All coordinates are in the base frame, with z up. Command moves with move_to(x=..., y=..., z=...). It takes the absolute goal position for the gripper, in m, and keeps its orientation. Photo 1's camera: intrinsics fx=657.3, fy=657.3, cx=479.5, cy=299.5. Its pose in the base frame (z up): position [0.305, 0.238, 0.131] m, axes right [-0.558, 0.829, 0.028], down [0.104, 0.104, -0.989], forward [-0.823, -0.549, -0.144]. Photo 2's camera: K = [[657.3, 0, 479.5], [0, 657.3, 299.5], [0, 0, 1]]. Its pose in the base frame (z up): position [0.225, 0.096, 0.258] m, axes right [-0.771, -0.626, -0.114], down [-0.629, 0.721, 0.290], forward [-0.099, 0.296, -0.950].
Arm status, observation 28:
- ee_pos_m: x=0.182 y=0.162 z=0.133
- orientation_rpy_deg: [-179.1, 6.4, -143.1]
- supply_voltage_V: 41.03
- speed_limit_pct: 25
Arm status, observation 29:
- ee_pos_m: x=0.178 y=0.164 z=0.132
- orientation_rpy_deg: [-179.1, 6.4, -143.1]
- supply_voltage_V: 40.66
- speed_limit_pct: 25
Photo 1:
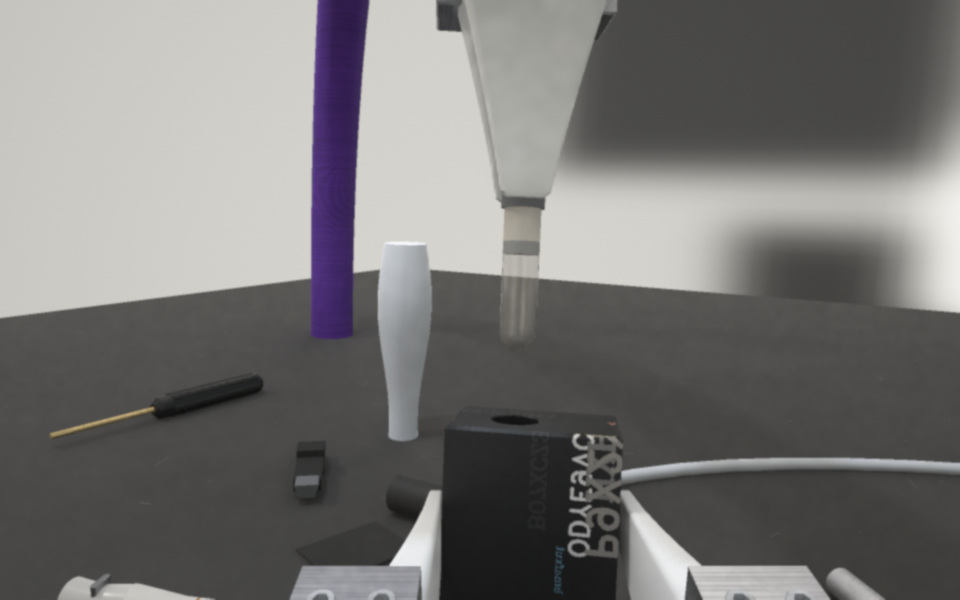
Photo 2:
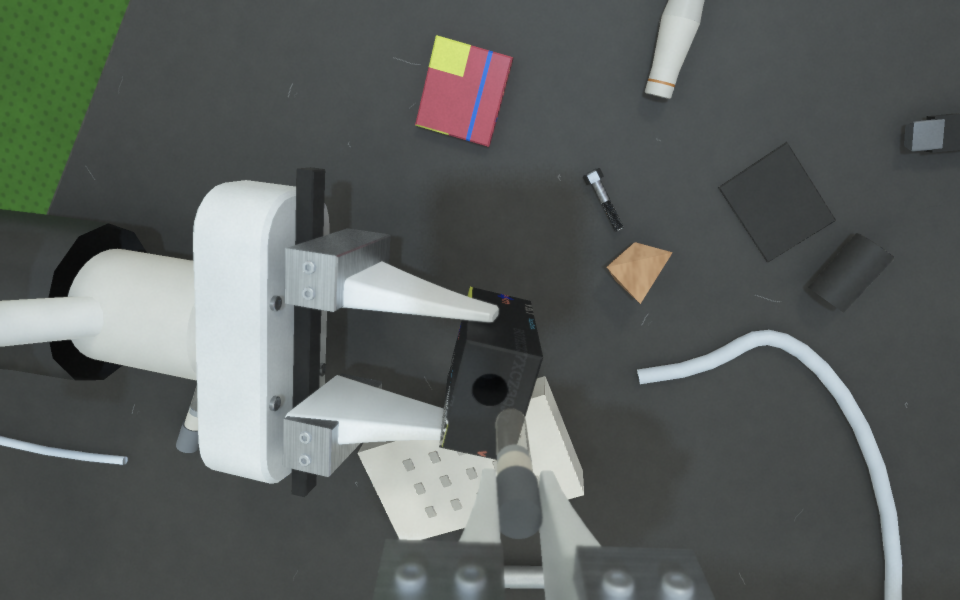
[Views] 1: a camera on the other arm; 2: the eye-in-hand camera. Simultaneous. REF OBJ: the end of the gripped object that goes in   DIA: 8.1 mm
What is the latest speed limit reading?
25%
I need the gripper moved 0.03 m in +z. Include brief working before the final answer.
Now at x=0.178 y=0.164 z=0.132
Move by x=0.000 y=0.000 z=0.030
x: 0.178 + 0.000 = 0.178
y: 0.164 + 0.000 = 0.164
z: 0.132 + 0.030 = 0.162
Answer: move_to(x=0.178, y=0.164, z=0.162)
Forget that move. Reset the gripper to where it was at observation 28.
move_to(x=0.182, y=0.162, z=0.133)
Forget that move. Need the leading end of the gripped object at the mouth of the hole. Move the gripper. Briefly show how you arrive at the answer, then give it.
Now at x=0.178 y=0.164 z=0.132
Move by x=0.006 y=0.004 z=-0.014
x: 0.178 + 0.006 = 0.184
y: 0.164 + 0.004 = 0.168
z: 0.132 - 0.014 = 0.118
Answer: move_to(x=0.184, y=0.168, z=0.118)
